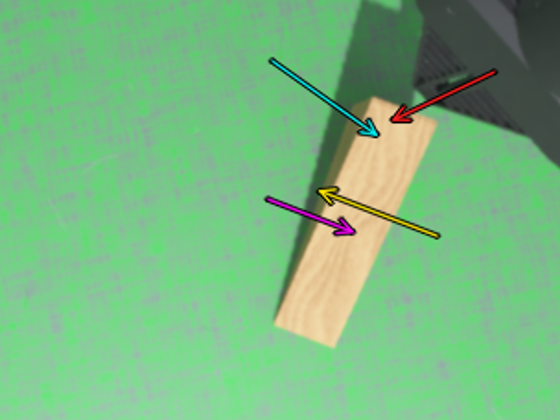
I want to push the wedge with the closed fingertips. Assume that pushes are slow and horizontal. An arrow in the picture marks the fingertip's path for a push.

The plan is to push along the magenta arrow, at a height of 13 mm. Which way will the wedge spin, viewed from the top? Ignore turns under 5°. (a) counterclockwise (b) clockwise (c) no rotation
a
